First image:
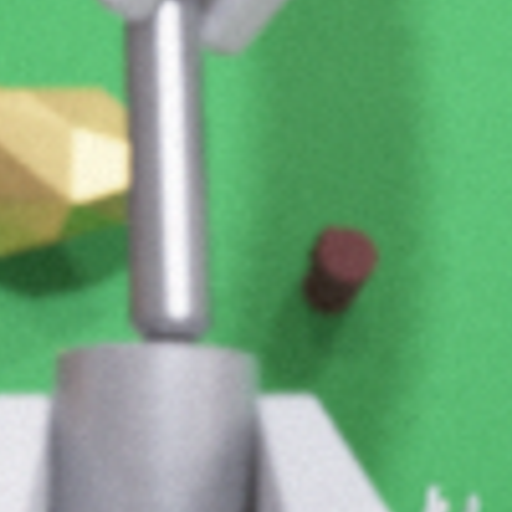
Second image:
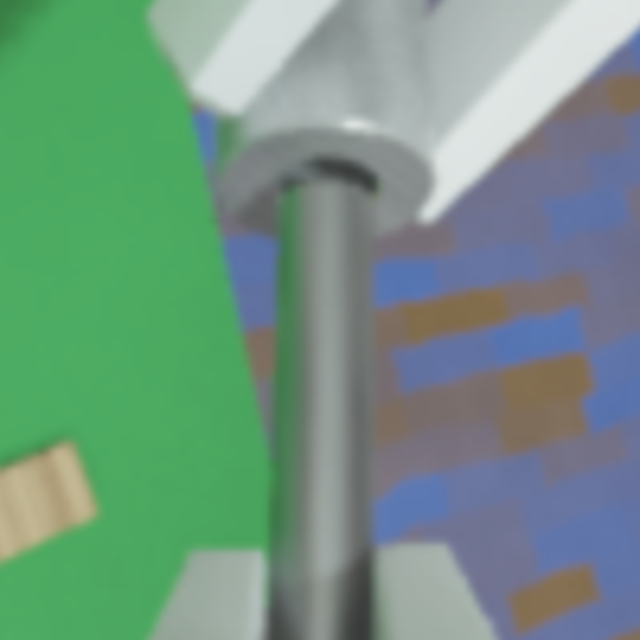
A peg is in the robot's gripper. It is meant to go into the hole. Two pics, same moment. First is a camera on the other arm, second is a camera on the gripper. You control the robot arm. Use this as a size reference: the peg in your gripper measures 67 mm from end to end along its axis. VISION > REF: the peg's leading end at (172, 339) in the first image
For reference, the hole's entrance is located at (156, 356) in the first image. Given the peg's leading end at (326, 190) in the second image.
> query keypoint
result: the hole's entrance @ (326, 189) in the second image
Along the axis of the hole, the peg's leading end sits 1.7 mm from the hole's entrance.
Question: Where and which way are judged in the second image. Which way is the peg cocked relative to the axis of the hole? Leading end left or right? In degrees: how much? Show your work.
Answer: Leading end at (326, 190)
30 mm back along its center line: (322, 480)
If it were straight, that would be at (334, 468)
The difference has a component of 11.8 px left
At about 11.05 px/mm, that's 11.8 / 11.05 = 1.1 mm
Its tail end leans asin(1.1 / 30) = 2° that way, so its leading end points right
So: Right, 2°
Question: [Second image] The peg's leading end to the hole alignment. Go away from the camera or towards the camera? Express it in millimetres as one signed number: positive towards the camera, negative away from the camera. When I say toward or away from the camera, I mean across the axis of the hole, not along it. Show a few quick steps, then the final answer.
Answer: The second image: leading end at (326, 190), hole at (326, 189)
The first image: leading end at (172, 339), hole at (156, 356)
Let g be the gap along the axis, d the offset away from the second image's camera, and s the offset to the right in the second image
s ≈ 0.0 mm
In the second image it looks 0.1 mm out along the axis: 0.83 g + 0.56 d = 0.1
In the first image it looks 1.9 mm out along the axis: 0.99 g - 0.09 d + 0.09 s = 1.9
Solving: g = 1.7 mm, d = -2.3 mm
So: -2.3
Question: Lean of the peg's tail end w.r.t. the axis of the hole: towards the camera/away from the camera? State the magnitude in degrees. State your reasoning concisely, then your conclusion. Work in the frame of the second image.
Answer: Leading end at (326, 190)
30 mm back along its center line: (322, 480)
If it were straight, that would be at (334, 468)
The difference has a component of 13.6 px away from the camera
At about 4.53 px/mm, that's 13.6 / 4.53 = 3.0 mm
Its tail end leans asin(3.0 / 30) = 6° that way, so its leading end points towards the camera
So: Away, 6°
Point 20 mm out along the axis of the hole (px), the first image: (160, 181)
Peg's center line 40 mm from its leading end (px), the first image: (161, 13)
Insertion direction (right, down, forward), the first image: [-0.02, 0.96, -0.28]
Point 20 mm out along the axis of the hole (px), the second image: (330, 365)
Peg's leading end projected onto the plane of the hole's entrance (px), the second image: (326, 176)
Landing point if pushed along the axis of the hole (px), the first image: (172, 355)
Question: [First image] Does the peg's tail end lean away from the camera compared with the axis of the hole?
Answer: Yes
